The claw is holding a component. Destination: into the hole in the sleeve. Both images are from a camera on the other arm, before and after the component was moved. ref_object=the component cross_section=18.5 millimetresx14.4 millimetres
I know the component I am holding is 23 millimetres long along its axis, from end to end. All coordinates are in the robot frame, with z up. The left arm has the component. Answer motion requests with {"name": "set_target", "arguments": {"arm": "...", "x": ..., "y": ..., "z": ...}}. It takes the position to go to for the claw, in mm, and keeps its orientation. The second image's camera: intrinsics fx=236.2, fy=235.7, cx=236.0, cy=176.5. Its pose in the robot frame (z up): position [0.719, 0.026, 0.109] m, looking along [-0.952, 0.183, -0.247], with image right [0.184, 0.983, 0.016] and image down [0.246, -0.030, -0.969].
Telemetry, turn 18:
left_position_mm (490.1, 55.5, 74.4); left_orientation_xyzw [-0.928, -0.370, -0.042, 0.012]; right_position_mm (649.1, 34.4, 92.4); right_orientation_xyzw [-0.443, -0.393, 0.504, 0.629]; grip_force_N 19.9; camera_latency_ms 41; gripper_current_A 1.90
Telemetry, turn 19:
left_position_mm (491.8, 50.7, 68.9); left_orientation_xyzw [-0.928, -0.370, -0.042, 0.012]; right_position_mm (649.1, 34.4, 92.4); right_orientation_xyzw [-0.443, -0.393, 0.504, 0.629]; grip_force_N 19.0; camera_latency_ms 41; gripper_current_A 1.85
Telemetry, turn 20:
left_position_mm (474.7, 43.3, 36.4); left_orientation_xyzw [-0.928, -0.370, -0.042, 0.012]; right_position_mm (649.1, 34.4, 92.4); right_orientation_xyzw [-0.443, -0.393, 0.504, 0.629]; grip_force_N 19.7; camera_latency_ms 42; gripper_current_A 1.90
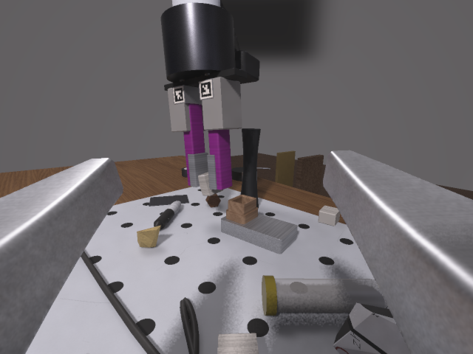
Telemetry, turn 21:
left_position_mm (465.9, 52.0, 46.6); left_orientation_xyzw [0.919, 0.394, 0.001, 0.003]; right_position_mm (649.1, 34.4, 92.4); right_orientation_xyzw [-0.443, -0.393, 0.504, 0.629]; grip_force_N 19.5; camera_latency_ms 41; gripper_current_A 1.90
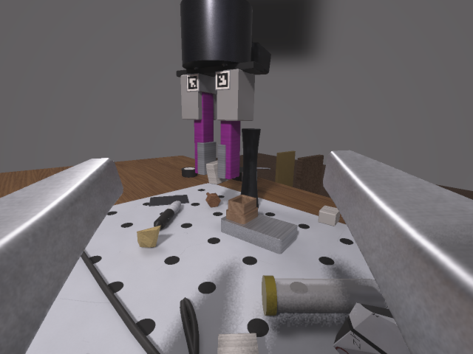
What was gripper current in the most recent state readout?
1.90 A

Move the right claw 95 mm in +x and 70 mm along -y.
{"name": "set_target", "arguments": {"arm": "right", "x": 744.1, "y": -35.6, "z": 92.4}}
